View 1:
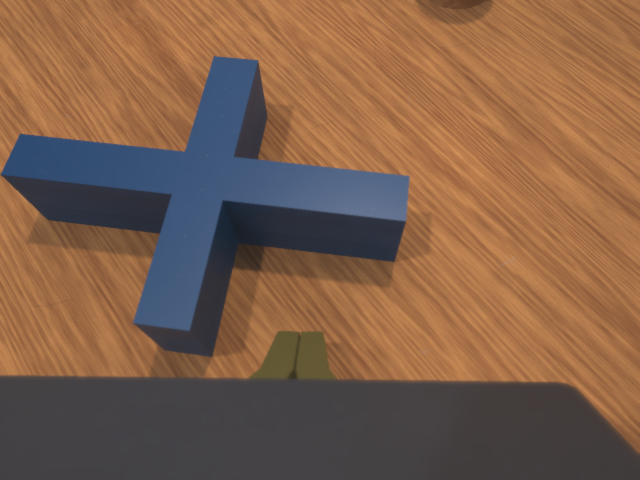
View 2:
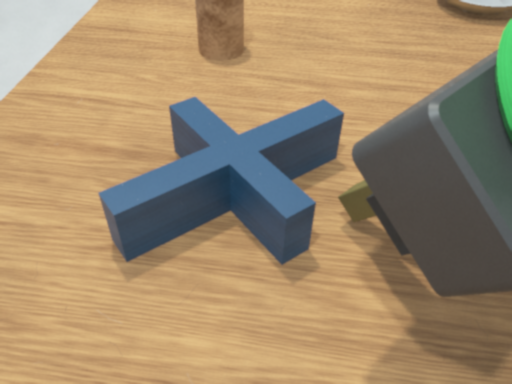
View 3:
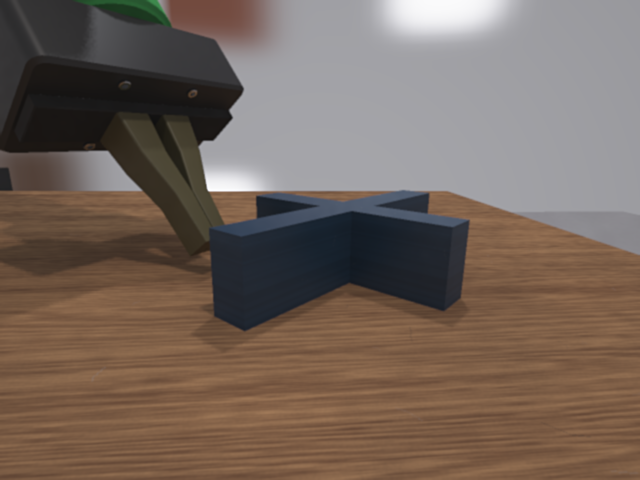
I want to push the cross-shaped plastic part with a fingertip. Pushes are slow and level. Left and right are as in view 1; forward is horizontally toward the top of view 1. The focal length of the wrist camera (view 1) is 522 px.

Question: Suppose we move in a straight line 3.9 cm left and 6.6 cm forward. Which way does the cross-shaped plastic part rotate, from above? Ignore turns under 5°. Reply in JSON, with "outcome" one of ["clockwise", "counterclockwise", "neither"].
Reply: {"outcome": "neither"}
